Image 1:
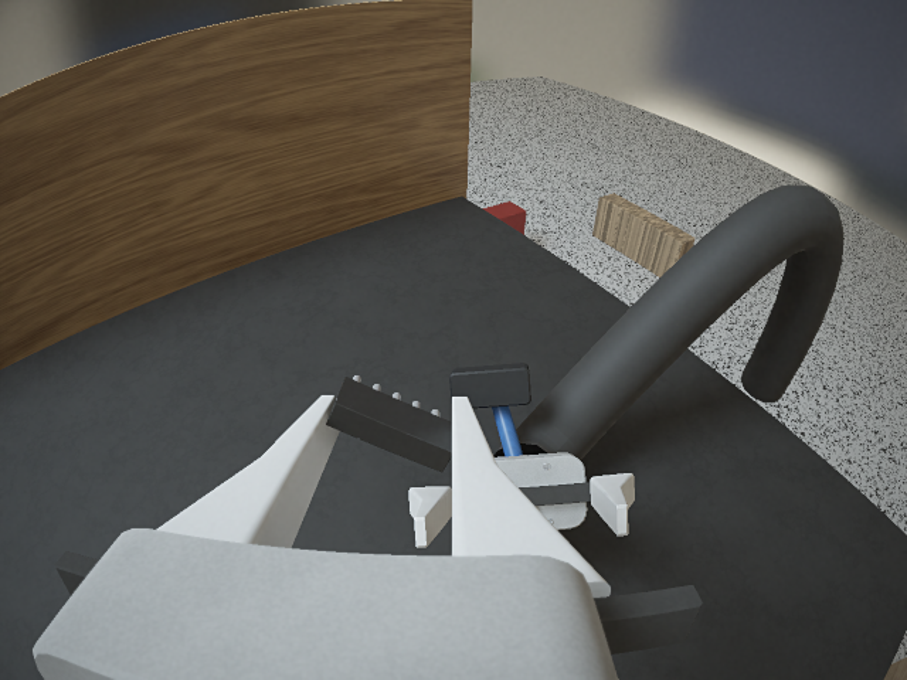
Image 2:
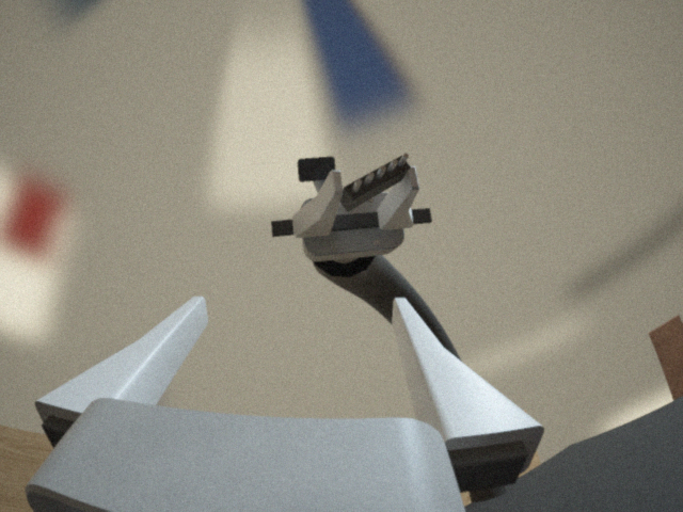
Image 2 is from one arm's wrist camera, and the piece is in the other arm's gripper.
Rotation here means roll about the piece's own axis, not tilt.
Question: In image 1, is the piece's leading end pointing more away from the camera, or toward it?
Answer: away
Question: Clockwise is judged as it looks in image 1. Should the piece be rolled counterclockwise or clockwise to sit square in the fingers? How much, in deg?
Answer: counterclockwise, 27°
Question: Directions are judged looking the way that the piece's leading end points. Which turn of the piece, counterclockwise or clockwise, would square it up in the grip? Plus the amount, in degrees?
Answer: counterclockwise, 27°
